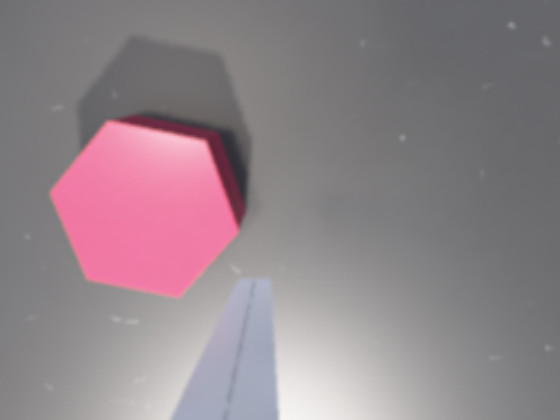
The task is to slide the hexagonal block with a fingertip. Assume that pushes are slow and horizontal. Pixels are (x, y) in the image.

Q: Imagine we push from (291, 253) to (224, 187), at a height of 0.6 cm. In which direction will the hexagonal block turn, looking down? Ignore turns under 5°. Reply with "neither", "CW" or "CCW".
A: CCW
